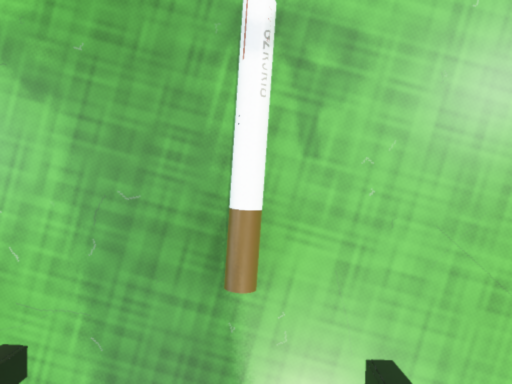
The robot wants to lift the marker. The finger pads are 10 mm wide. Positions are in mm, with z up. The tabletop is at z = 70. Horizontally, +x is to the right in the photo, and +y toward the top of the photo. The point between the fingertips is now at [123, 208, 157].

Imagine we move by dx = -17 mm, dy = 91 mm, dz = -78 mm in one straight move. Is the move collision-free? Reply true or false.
true

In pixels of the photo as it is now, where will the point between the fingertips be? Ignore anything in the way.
[188, 107]

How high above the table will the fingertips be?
8 mm

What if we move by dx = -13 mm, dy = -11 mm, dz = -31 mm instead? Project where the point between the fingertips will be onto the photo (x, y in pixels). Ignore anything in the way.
[176, 355]

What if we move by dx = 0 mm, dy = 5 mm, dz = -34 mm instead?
[210, 313]
